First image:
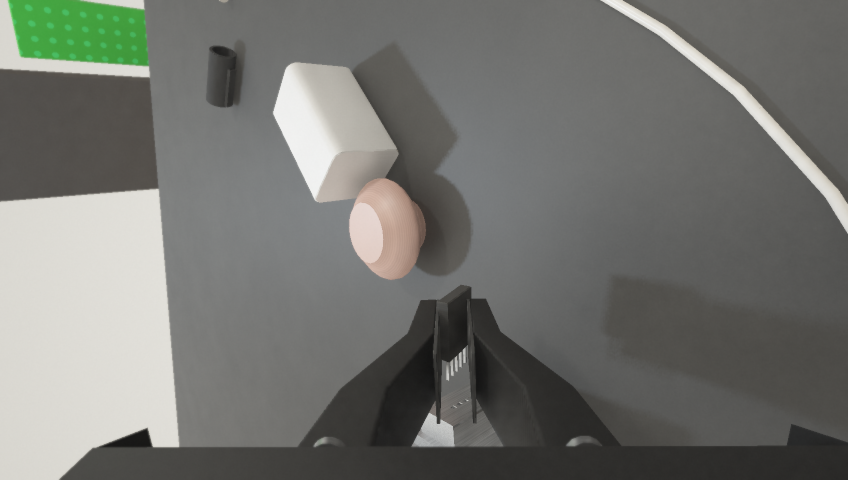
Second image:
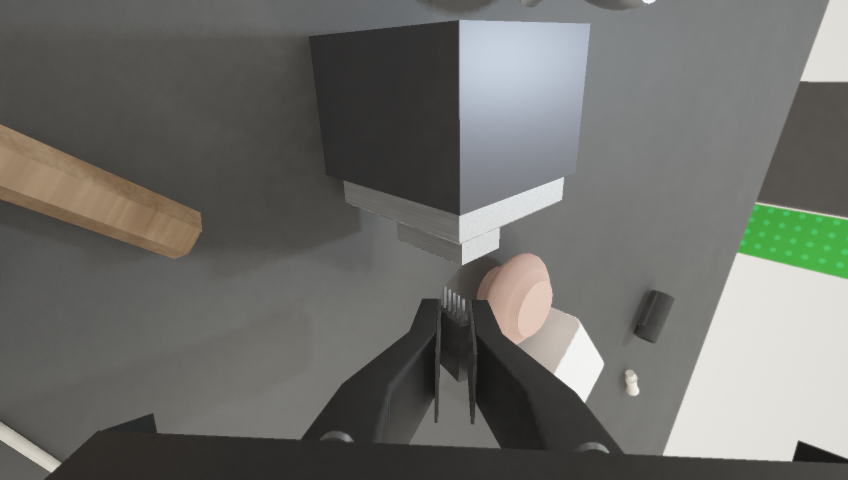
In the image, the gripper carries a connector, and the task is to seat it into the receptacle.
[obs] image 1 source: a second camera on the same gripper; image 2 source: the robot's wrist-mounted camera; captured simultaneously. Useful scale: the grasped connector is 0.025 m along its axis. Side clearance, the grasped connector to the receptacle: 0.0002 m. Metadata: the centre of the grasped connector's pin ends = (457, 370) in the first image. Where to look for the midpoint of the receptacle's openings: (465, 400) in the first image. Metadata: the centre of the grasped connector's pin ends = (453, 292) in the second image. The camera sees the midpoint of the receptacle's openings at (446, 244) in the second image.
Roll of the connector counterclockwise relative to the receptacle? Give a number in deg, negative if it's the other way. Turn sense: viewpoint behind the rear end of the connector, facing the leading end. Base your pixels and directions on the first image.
16

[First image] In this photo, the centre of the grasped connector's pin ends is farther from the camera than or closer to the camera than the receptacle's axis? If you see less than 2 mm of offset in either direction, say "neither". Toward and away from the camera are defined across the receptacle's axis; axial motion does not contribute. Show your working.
The first image: leading end at (457, 370), receptacle at (465, 400)
The second image: leading end at (453, 292), receptacle at (446, 244)
Let g be the gap along the axis, d the offset away from the first image's camera, and s the offset to the right in the first image
s ≈ -1.8 mm
In the first image it looks 8.4 mm out along the axis: 0.87 g + 0.49 d = 8.4
In the second image it looks 13.4 mm out along the axis: 0.92 g - 0.4 d - 0.01 s = 13.4
Solving: g = 12.4 mm, d = -4.9 mm
Answer: closer

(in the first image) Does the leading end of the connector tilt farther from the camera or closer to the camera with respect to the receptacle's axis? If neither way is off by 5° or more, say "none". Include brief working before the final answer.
If it were straight, the connector would be seen about 64° from end-on
It's seen about 57° from end-on
Its rear end leans 64 - 57 = 7° closer to the camera, so its leading end points farther from the camera
Answer: farther

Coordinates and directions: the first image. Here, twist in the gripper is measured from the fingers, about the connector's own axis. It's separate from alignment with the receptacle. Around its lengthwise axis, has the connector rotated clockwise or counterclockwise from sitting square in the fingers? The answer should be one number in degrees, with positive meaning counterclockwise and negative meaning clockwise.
-30

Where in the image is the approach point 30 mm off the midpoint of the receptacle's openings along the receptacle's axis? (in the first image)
(458, 308)

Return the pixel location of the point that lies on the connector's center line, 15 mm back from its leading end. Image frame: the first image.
(455, 324)

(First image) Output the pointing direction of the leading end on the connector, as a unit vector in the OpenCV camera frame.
[0.05, 0.96, 0.28]

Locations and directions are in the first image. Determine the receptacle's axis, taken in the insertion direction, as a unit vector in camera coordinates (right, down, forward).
[0.08, 0.98, 0.16]

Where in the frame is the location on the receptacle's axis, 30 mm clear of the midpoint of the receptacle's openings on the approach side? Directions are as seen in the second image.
(448, 334)

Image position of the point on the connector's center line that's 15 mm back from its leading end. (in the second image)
(452, 340)

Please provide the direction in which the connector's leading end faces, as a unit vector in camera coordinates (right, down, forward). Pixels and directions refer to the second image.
[0.00, -0.96, -0.28]

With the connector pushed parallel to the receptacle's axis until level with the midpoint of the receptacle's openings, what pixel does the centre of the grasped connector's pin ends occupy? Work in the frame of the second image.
(453, 251)

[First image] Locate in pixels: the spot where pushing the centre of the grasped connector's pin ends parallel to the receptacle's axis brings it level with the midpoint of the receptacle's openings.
(459, 409)
